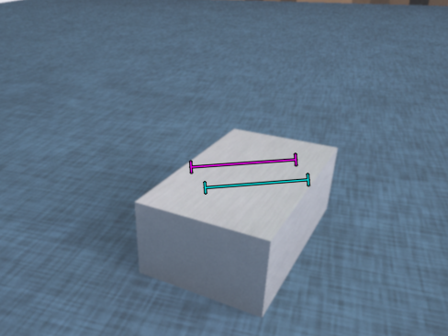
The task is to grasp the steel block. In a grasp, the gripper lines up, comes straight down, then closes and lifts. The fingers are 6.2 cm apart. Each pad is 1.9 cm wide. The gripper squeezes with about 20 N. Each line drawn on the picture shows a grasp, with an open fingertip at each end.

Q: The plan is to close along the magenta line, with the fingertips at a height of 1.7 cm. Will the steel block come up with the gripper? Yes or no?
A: No
